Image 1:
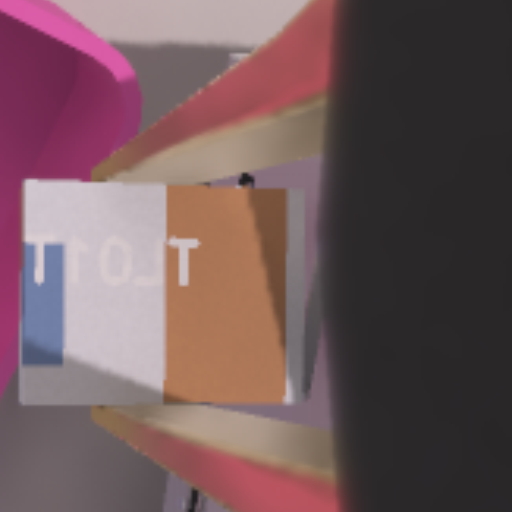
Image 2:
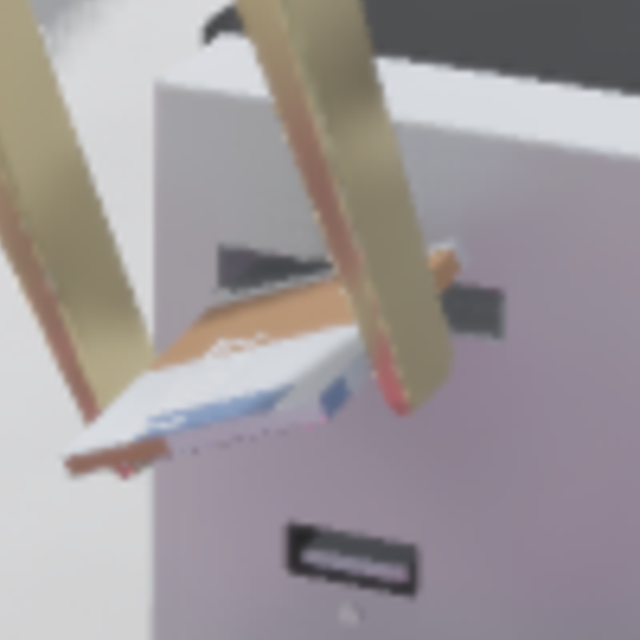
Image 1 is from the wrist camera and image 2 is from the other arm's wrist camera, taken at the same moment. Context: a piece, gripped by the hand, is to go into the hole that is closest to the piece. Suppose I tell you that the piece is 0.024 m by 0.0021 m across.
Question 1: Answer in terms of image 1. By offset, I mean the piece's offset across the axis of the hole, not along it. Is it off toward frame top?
No

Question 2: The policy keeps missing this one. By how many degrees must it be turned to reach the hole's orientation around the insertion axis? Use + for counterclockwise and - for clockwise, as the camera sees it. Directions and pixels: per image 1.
-23°

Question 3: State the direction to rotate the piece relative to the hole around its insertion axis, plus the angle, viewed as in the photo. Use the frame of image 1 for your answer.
clockwise, 23°

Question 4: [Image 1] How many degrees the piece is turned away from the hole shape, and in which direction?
23° counterclockwise

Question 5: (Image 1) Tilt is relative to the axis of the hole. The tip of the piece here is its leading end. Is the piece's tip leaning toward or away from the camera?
It's leaning toward the camera.

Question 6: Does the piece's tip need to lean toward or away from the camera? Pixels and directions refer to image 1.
It needs to lean away from the camera.

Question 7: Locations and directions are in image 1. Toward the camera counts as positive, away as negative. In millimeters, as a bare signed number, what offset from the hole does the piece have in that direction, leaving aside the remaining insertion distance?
2.4

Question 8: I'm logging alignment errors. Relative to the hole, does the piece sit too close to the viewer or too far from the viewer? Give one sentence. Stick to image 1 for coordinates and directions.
It sits too close to the viewer.
